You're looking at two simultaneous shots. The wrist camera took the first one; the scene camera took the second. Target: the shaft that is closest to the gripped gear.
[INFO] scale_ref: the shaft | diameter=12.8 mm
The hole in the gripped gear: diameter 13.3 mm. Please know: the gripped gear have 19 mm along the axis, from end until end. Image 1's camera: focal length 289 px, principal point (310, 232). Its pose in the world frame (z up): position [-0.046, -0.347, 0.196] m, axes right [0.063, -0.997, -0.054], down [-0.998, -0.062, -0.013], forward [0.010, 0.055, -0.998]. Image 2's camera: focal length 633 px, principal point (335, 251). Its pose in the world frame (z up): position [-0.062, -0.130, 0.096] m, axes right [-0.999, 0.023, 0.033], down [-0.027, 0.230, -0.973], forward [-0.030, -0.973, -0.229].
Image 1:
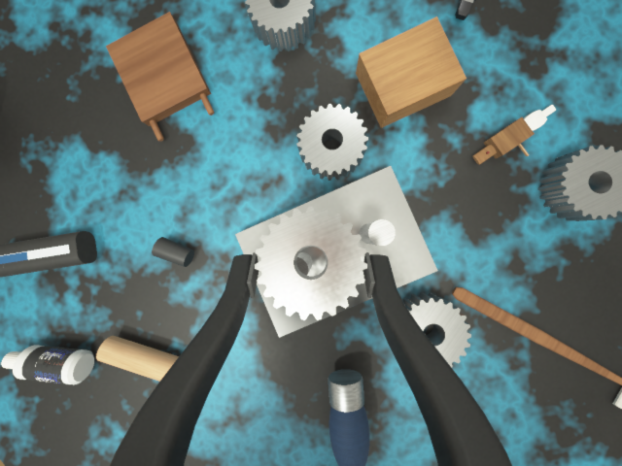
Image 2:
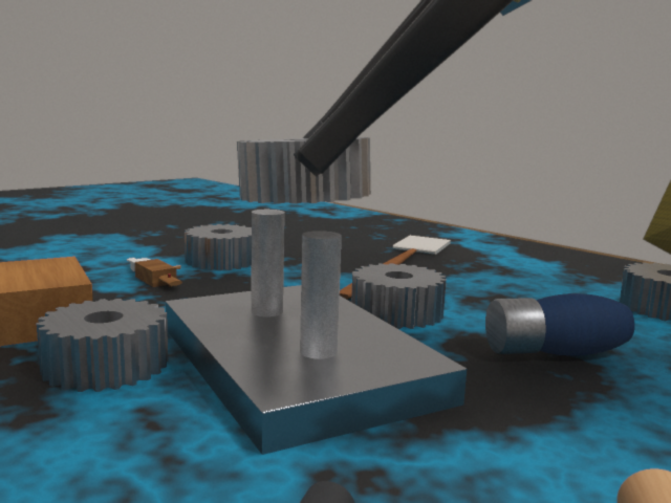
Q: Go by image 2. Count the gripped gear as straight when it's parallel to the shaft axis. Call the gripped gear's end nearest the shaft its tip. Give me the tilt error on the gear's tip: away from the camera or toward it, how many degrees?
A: Toward the camera, 2°

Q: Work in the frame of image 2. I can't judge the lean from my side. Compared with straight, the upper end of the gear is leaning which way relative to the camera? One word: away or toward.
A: away

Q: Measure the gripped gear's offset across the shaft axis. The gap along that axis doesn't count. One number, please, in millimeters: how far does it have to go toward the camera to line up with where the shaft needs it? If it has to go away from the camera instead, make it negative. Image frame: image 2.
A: +8.2 mm

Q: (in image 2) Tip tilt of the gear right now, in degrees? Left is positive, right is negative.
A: -4°

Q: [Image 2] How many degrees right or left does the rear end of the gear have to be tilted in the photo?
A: 4° right.

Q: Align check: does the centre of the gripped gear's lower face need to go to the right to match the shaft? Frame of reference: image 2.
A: yes

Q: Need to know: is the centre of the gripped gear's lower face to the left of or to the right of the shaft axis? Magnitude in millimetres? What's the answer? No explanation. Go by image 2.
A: 5.7 mm left
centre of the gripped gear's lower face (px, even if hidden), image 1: (311, 261)
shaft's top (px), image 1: (295, 269)
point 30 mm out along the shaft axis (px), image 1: (287, 278)
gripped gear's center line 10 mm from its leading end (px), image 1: (311, 261)
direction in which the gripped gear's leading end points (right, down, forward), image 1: [0.01, 0.07, 1.00]
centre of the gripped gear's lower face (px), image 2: (305, 195)
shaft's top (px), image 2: (321, 234)
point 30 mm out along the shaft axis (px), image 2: (324, 142)
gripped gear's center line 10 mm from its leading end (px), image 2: (304, 165)
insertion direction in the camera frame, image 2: [-0.03, 0.97, 0.23]
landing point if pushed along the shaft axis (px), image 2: (304, 229)
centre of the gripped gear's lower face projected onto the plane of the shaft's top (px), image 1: (312, 259)

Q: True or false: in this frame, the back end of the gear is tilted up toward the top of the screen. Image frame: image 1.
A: True

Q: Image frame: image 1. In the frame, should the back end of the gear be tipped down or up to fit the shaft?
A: down
